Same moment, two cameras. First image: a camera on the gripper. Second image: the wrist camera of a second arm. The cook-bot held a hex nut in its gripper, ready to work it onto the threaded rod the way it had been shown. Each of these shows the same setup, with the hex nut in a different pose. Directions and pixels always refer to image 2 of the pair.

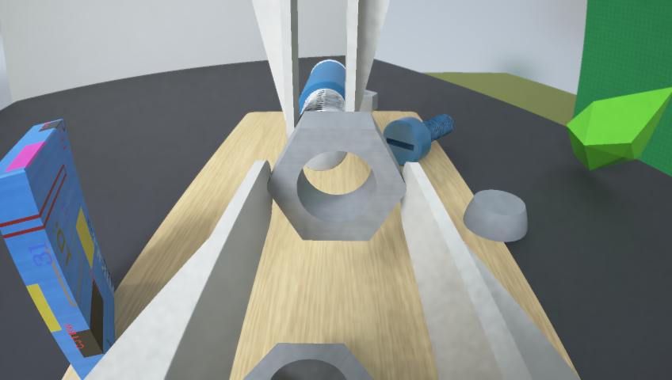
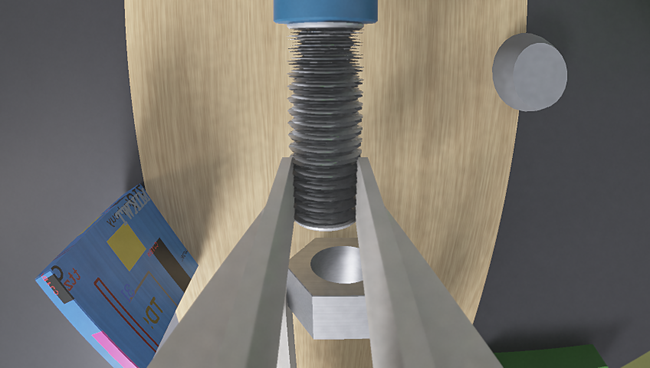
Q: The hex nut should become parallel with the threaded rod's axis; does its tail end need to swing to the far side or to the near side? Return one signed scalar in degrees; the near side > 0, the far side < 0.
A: 0.0
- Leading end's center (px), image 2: (343, 263)

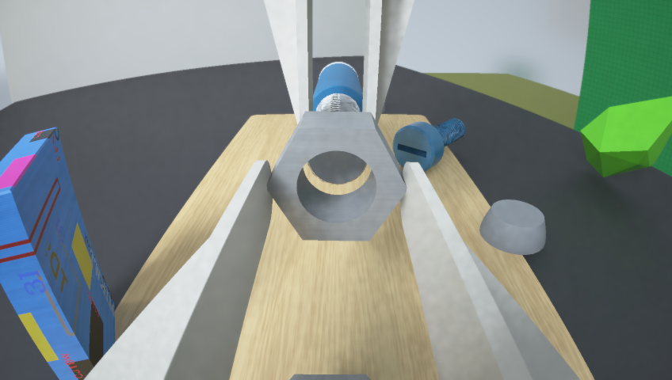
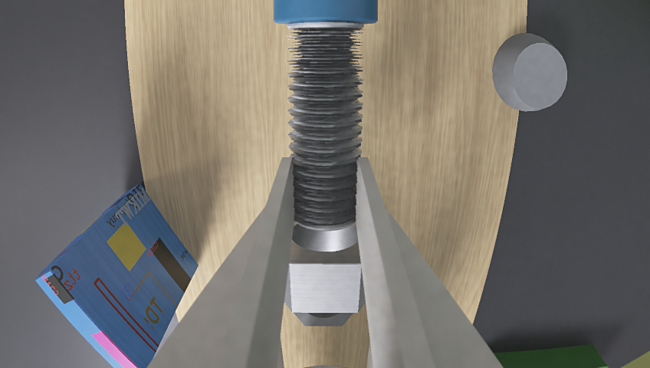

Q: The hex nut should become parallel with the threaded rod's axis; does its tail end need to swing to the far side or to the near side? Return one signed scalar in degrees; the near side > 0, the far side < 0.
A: -0.1
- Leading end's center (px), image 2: (325, 232)

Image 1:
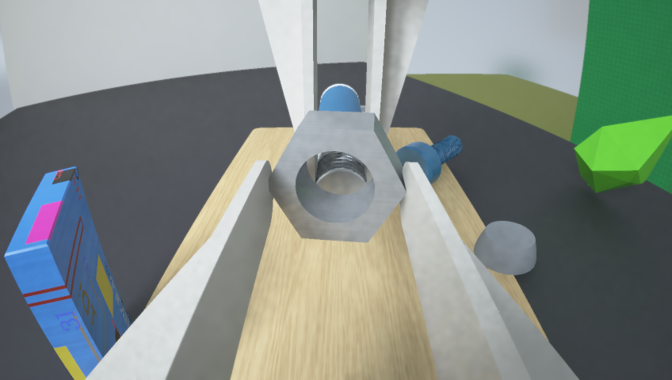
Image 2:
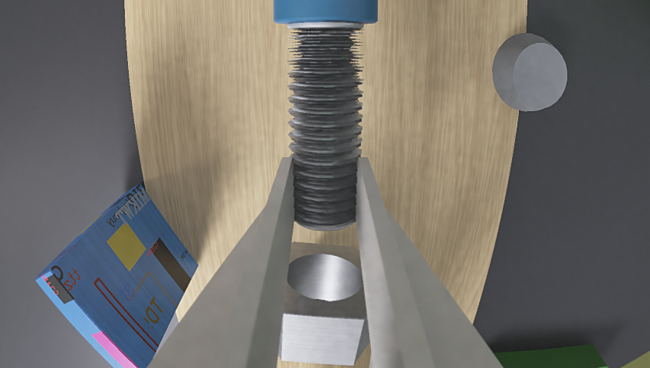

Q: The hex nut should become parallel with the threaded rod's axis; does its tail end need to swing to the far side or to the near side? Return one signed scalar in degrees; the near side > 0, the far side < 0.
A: 0.5
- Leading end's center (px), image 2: (324, 275)
